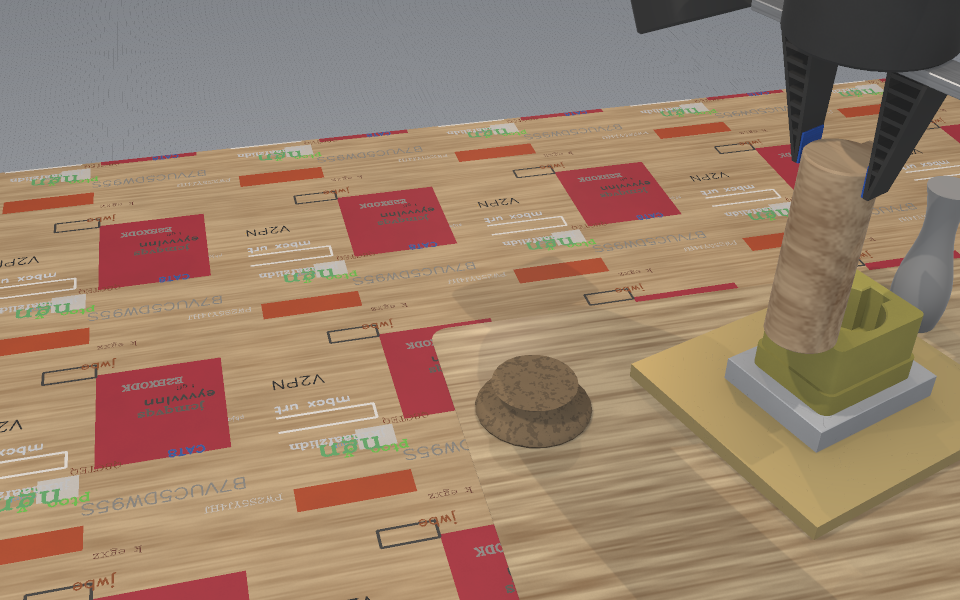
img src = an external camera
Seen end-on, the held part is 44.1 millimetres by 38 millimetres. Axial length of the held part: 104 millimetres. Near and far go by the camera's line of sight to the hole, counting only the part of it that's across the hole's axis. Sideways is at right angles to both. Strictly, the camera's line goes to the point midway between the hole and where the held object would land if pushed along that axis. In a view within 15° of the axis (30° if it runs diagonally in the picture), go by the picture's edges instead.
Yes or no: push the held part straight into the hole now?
No. Turn the held part 3° clockwise, as seen from its rear end. Shift the held part 20 mm to the right and 37 mm away from the viewer. Then guide it straight in.
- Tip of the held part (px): [799, 333]
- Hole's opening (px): [846, 307]
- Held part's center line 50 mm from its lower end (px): [819, 252]
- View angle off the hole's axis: 56°
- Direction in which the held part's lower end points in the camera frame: [-0.04, 0.82, 0.57]
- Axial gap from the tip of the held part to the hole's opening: 3 mm
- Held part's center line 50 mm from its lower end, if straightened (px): [818, 254]
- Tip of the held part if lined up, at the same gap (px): [847, 303]
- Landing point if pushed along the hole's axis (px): [798, 337]
